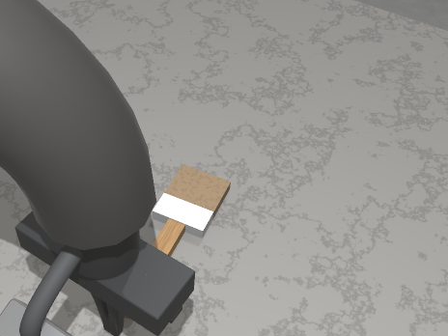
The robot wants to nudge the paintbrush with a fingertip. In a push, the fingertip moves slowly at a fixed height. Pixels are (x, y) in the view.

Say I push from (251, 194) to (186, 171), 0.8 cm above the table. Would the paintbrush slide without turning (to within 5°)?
No
